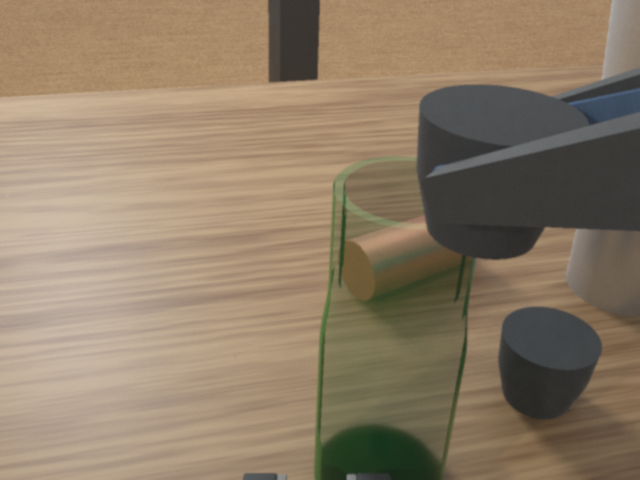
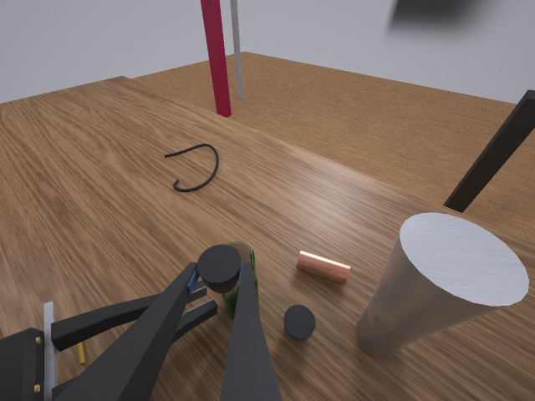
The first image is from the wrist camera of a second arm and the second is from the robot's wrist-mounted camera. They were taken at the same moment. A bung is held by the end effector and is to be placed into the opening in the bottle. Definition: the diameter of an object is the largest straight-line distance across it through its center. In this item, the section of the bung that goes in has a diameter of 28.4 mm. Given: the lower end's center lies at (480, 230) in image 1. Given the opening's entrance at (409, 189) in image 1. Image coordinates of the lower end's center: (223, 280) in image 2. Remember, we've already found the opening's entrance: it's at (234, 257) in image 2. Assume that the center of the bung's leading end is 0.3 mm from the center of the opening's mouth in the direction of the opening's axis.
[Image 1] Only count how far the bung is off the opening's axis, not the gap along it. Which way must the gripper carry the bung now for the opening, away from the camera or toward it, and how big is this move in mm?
Away from the camera, 13.9 mm.
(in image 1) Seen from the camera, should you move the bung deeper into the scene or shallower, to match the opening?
Deeper
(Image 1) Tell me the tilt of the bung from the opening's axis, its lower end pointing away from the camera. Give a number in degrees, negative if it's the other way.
-1
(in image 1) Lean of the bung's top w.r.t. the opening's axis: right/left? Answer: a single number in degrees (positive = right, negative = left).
0
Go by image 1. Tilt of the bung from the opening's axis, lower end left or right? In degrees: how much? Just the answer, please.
0 deg
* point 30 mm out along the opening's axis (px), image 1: (424, 54)
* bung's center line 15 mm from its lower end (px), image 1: (493, 161)
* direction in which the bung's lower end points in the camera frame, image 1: [-0.04, 0.85, 0.52]
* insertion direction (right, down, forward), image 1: [-0.03, 0.84, 0.53]
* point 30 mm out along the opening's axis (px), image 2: (230, 235)
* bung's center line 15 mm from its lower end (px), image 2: (221, 269)
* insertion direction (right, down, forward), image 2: [0.01, 0.72, 0.69]
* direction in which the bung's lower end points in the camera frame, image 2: [-0.01, 0.72, 0.69]
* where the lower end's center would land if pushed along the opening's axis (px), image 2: (223, 280)
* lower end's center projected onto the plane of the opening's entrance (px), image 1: (480, 231)
